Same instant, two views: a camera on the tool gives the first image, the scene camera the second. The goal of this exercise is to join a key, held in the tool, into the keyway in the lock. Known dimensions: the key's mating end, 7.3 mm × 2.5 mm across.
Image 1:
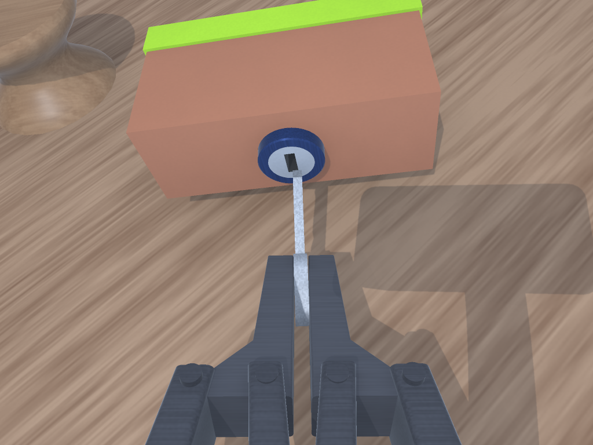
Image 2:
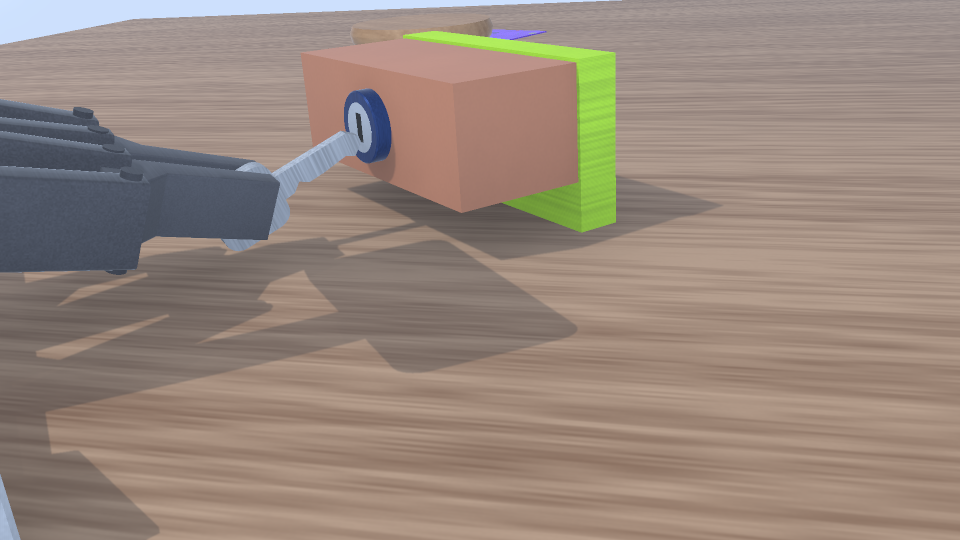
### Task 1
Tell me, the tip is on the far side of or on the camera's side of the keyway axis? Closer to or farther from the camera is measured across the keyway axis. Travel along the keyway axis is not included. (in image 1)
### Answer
Far side
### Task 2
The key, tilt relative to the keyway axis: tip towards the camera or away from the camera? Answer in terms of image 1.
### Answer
Towards
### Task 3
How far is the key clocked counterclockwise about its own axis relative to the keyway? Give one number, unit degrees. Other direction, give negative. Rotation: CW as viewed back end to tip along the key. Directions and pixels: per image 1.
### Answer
-8
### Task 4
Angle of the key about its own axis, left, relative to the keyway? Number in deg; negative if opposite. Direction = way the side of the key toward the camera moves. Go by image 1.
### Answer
-8
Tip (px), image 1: (297, 171)
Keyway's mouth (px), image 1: (291, 162)
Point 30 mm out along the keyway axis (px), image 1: (292, 253)
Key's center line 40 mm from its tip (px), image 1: (301, 313)
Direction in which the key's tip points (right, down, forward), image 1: [-0.03, -0.97, 0.23]
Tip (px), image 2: (357, 137)
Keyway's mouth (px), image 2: (359, 127)
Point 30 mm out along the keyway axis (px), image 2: (250, 148)
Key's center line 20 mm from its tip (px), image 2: (293, 177)
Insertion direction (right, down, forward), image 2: [0.83, -0.25, 0.50]
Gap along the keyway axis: 1.5 mm
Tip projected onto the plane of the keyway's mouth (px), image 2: (362, 136)
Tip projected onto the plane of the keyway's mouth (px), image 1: (297, 167)
